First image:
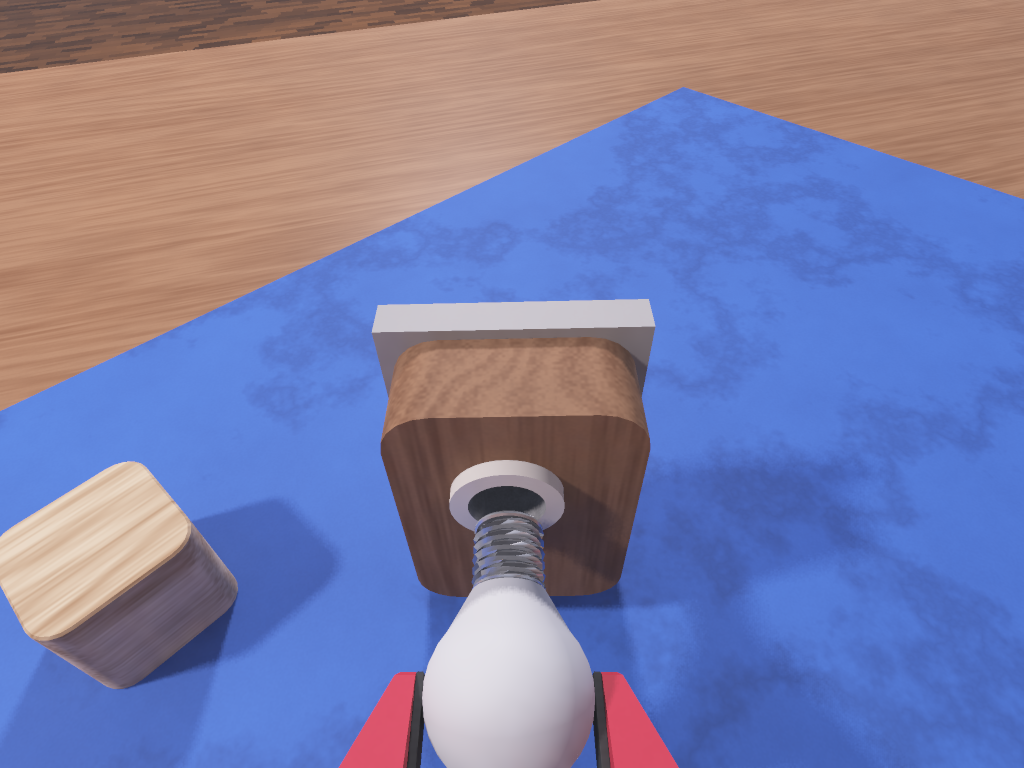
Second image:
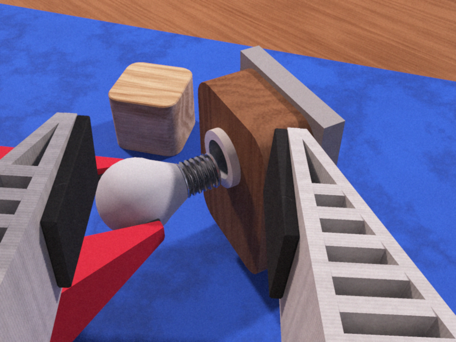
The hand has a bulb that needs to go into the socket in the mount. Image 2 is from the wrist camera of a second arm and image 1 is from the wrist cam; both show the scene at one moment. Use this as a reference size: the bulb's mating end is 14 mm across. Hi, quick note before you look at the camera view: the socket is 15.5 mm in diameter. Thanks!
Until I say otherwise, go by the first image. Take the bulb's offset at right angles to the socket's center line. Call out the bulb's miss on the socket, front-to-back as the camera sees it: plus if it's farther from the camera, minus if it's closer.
+3.8 mm
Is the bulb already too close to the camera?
No
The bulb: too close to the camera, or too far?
Too far
